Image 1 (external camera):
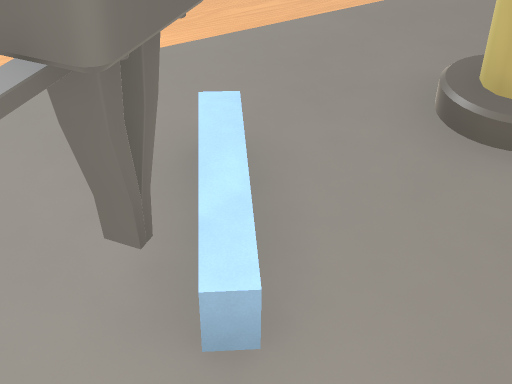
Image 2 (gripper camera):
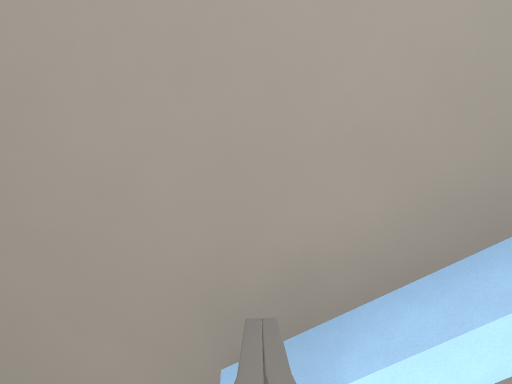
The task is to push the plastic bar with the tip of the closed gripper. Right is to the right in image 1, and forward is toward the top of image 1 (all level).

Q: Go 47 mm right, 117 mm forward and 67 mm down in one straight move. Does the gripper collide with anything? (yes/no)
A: yes
